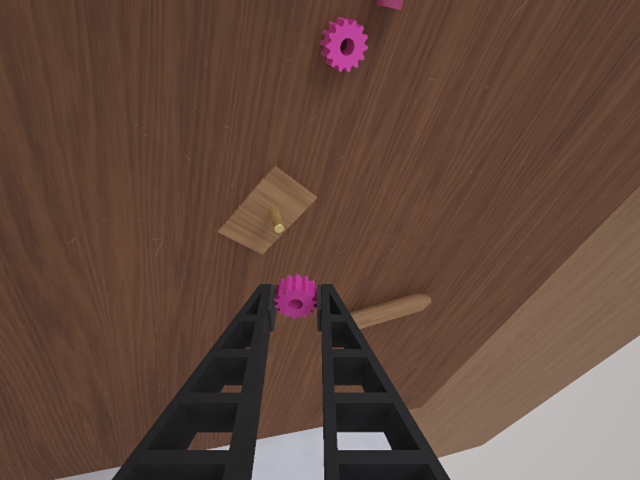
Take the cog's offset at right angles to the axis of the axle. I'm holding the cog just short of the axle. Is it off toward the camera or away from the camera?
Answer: It's off away from the camera.

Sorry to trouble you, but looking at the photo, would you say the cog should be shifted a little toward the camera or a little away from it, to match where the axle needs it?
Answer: toward

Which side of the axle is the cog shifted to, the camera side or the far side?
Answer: The far side, 3.7 mm.

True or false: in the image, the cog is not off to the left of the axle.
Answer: False

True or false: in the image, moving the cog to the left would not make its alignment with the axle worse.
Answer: False

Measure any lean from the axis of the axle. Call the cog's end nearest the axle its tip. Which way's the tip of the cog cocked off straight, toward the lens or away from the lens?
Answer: Away

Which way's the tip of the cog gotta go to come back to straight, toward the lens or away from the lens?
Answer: Toward

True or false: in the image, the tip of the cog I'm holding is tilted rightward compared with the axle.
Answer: True
